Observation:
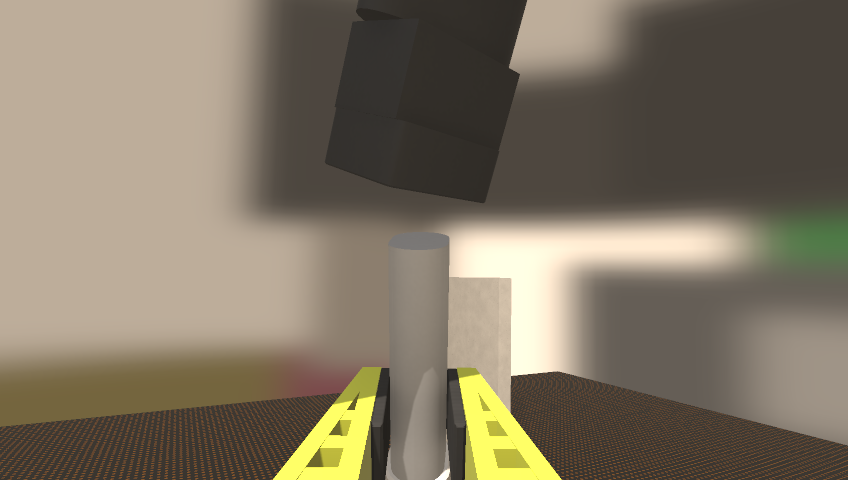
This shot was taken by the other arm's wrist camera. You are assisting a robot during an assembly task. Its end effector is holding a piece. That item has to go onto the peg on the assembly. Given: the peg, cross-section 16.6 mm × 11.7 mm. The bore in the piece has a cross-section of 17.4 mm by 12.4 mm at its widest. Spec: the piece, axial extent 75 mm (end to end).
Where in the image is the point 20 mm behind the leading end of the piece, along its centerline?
(432,79)
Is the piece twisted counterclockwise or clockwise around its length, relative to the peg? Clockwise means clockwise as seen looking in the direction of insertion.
clockwise
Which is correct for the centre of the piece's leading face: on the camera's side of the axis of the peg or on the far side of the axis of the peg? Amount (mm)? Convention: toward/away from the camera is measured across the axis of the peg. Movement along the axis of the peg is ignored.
0 mm
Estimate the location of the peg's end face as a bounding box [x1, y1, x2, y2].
[388, 232, 449, 249]
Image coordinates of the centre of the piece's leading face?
(406,183)
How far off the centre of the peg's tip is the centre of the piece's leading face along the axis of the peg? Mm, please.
11 mm
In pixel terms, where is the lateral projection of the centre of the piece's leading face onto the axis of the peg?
(419,184)
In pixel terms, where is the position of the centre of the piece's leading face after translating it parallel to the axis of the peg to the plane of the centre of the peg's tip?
(406,240)
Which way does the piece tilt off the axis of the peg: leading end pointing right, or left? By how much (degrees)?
14 degrees left
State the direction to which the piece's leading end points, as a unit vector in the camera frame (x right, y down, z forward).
[-0.25, 0.95, 0.18]
